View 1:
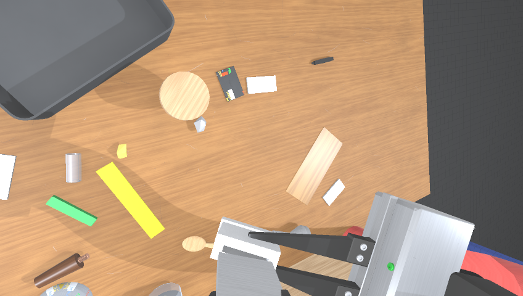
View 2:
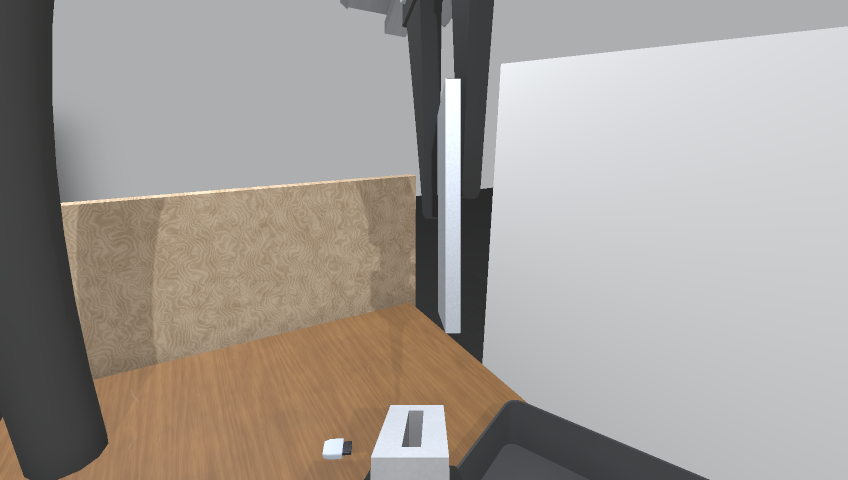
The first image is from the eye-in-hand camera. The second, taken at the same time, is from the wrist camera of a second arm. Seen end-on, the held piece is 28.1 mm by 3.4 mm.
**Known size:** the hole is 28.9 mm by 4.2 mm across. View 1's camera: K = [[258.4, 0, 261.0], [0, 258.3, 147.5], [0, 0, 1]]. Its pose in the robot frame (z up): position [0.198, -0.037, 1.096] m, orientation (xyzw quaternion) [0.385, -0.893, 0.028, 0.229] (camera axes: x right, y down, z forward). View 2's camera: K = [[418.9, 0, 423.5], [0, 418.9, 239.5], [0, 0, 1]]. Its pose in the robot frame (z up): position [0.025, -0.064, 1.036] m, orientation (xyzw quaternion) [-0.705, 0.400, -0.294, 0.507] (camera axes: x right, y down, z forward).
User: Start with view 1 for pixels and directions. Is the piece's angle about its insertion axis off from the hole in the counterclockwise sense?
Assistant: Yes.
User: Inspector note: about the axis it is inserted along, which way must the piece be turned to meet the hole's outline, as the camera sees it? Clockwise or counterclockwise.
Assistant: clockwise
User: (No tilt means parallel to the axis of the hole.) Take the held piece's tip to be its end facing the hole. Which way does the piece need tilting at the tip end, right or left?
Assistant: Right
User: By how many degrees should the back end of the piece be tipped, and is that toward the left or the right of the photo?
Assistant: 7.9°, toward the left.
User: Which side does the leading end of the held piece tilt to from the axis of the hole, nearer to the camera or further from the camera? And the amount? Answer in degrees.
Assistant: Nearer, 1.1 deg
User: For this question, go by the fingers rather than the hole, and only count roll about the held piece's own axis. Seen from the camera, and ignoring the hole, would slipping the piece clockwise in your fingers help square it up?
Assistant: No
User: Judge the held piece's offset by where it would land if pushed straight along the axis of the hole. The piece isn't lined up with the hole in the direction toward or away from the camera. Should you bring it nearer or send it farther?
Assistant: Farther
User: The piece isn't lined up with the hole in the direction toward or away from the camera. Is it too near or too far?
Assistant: Too near
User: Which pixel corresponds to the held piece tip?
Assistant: [245, 259]
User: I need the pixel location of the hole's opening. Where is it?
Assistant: [245, 255]
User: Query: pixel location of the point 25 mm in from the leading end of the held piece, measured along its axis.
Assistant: [250, 289]
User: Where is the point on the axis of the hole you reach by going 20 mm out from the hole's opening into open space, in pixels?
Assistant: [243, 271]
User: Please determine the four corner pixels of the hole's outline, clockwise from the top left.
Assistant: [223, 245], [269, 259], [266, 265], [221, 251]
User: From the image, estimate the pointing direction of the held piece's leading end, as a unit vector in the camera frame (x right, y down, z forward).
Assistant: [-0.14, -0.05, 0.99]
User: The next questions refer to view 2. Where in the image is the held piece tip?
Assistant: [447, 321]
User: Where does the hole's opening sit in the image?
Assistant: [414, 426]
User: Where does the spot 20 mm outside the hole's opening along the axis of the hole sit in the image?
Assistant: [413, 343]
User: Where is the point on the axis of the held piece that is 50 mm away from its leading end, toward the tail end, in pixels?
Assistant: [447, 128]
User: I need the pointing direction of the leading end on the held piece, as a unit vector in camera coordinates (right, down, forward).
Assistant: [0.00, 1.00, 0.01]
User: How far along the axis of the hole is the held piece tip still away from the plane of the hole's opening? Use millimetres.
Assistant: 25.5 mm
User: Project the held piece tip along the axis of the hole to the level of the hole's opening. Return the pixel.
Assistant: [449, 424]
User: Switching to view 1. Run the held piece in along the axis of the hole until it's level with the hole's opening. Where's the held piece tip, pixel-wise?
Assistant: [247, 241]
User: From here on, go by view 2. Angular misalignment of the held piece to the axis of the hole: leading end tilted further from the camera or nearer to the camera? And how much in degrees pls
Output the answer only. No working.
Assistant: Further, 7.9 deg
